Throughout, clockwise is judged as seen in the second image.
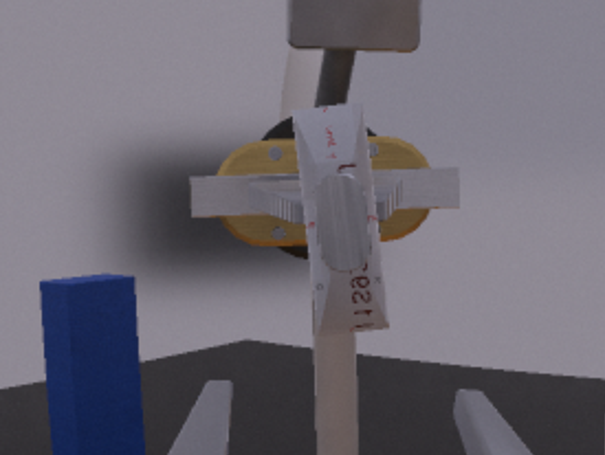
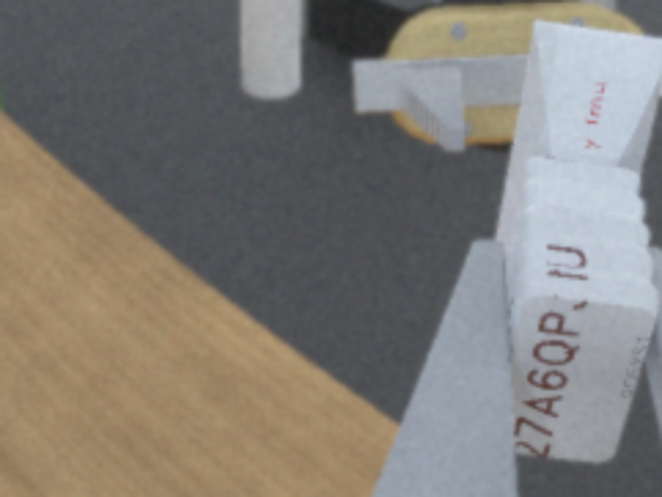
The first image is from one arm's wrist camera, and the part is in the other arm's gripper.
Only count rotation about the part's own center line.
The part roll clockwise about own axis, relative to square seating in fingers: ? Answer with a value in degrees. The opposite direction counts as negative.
5
